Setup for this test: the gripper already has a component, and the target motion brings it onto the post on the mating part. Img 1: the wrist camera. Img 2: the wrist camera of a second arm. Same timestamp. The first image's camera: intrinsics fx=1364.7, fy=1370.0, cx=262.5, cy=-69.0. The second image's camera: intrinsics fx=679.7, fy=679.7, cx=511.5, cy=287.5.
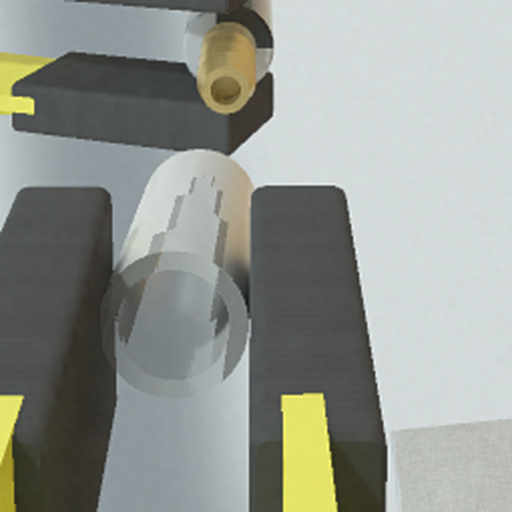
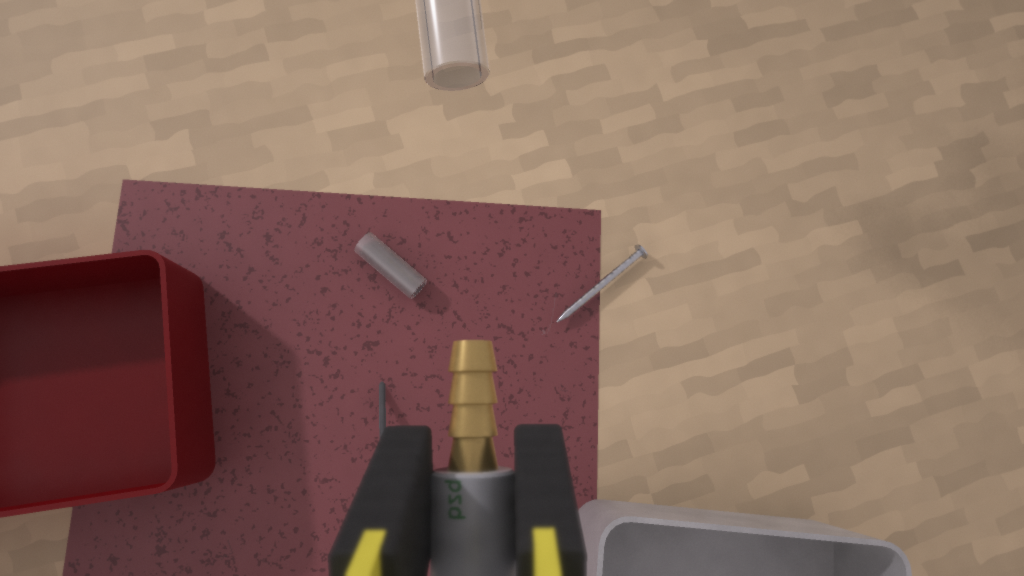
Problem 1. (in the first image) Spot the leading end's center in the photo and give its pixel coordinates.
(200, 205)
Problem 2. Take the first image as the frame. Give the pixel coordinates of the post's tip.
(225, 90)
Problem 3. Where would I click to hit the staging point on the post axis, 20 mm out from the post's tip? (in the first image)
(222, 131)
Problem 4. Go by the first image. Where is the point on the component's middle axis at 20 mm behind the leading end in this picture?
(189, 256)
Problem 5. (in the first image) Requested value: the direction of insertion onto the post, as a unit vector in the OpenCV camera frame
[-0.01, -0.18, 0.98]
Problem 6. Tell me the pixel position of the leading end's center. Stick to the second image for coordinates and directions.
(457, 77)
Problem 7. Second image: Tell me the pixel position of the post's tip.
(472, 341)
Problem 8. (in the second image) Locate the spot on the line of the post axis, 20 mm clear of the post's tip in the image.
(472, 244)
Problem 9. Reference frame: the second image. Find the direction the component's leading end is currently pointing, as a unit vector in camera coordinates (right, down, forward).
[0.13, 0.98, -0.13]
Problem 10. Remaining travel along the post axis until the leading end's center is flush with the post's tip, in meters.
0.0556 m
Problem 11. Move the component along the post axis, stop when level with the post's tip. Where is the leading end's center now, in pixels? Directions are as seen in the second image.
(457, 340)
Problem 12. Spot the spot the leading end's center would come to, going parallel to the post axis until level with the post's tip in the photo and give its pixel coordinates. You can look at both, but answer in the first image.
(214, 73)
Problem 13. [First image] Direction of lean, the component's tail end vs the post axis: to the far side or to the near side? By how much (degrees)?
6 degrees to the near side
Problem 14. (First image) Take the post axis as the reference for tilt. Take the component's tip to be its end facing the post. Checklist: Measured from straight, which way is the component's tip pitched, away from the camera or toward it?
The tip is pitched 6° away from the camera.
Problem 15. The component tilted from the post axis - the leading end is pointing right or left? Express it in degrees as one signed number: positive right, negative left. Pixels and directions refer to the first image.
2
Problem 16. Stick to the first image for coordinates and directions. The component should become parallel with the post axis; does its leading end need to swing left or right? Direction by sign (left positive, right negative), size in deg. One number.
2
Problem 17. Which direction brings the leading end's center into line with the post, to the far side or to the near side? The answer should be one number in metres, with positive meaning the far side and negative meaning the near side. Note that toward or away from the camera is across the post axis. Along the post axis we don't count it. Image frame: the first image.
0.0027
